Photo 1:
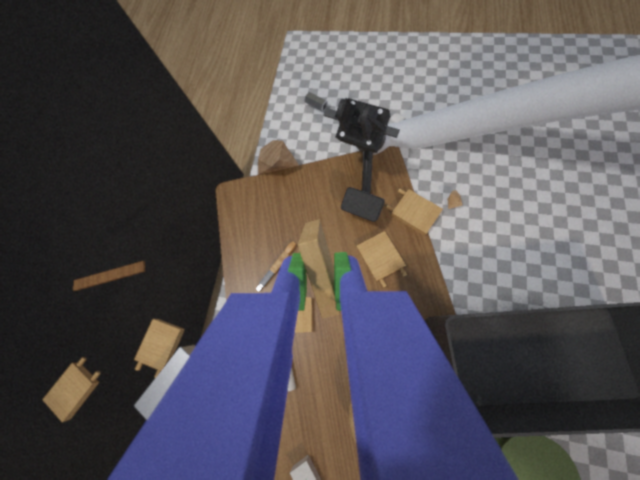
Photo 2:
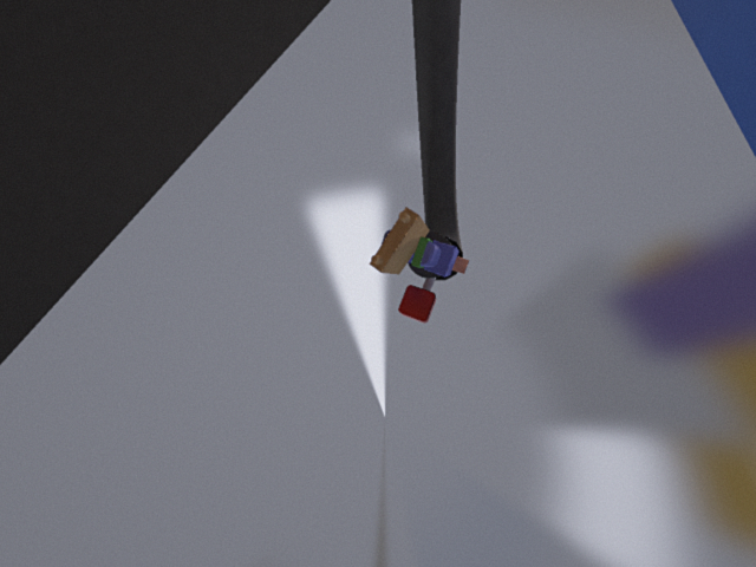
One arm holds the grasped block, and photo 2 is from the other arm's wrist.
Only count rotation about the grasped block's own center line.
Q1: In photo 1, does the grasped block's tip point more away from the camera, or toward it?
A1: Away

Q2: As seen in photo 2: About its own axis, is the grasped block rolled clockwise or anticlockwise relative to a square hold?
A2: Clockwise
